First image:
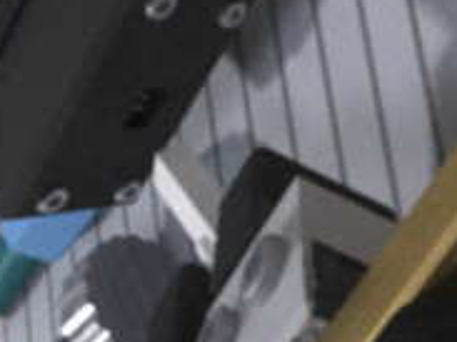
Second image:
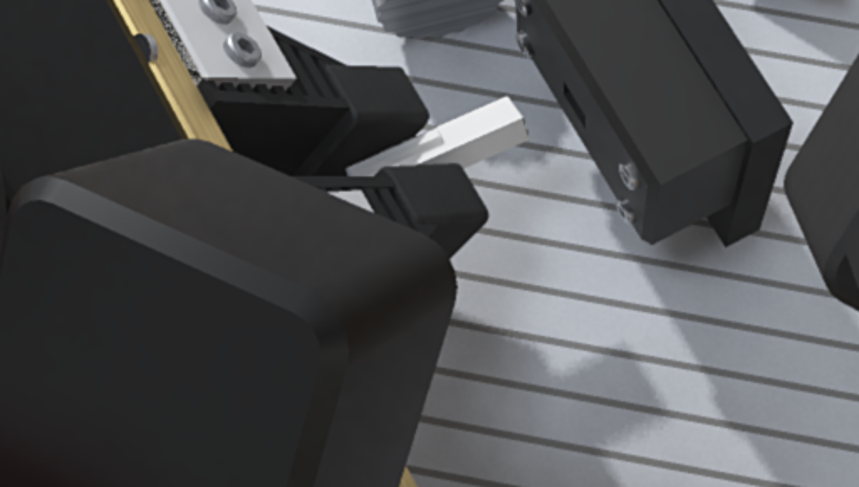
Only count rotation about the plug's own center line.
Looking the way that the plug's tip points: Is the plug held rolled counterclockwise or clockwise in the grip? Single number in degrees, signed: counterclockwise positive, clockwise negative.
30.4
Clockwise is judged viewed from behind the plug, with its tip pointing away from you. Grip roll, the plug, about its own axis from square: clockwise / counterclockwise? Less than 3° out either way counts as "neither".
Counterclockwise
